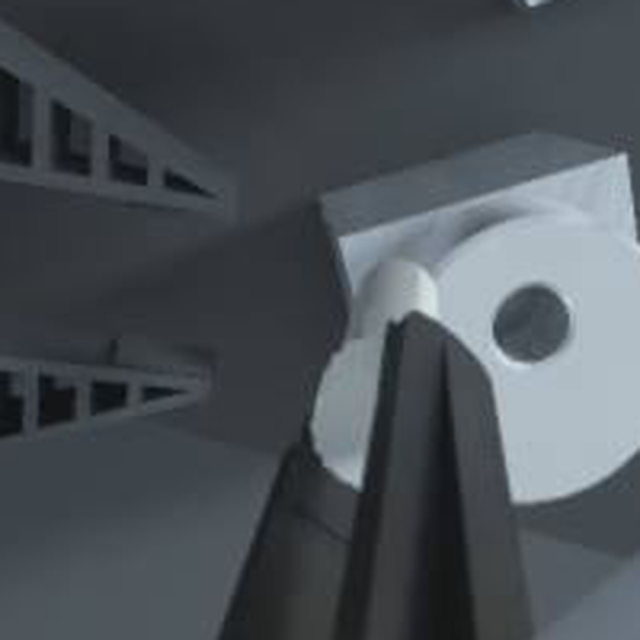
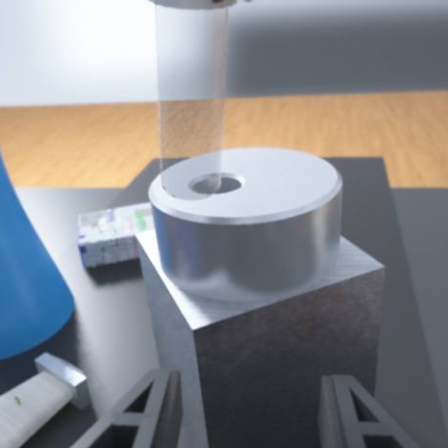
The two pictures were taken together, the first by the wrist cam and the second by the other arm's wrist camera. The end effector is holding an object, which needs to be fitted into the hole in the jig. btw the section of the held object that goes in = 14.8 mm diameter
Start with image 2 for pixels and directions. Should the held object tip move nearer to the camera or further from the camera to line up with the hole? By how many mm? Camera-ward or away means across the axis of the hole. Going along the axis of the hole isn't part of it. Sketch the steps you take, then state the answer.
Image 2: tip at (191,186), hole at (216,183)
Image 1: tip at (396,297), hole at (532,327)
Let g be the gap along the axis, d the offset away from image 2's camera, and s the offset to the right in image 2
s ≈ -7.3 mm
In image 2 it looks -0.3 mm out along the axis: 0.93 g + 0.37 d + 0.01 s = -0.3
In image 1 it looks 13.0 mm across the axis (down is positive): -0.62 d + 0.78 s = 13.0
Solving: g = 11.8 mm, d = -30.2 mm
Answer: 30.2 mm further
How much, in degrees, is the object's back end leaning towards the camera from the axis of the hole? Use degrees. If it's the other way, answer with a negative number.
10
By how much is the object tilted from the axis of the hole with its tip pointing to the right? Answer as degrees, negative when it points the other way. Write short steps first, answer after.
Tip at (191,186)
30 mm back along its center line: (191,67)
If it were straight, that would be at (176,62)
The difference has a component of 14.6 px to the right
At about 4.52 px/mm, that's 14.6 / 4.52 = 3.2 mm
Its back end leans asin(3.2 / 30) = 6° that way, so its tip points to the left
Answer: -6
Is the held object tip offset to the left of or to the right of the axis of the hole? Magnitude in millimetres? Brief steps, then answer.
Tip at (191,186), hole at (216,183)
Gap along the axis ≈ 11.8 mm
Pushed straight in, it lands at (195,227)
Its miss has a component of 25.1 px to the left
Scale that way ≈ 3.44 px/mm
Offset = 25.1 / 3.44 = 7.3 mm
Answer: 7.3 mm left
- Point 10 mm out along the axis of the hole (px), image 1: (546,340)
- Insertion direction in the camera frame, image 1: [-0.09, -0.45, 0.89]
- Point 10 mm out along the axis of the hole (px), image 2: (213,152)
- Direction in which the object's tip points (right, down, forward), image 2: [-0.05, 0.80, 0.59]
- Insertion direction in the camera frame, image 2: [0.07, 0.89, 0.46]
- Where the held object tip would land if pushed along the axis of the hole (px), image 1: (388,284)
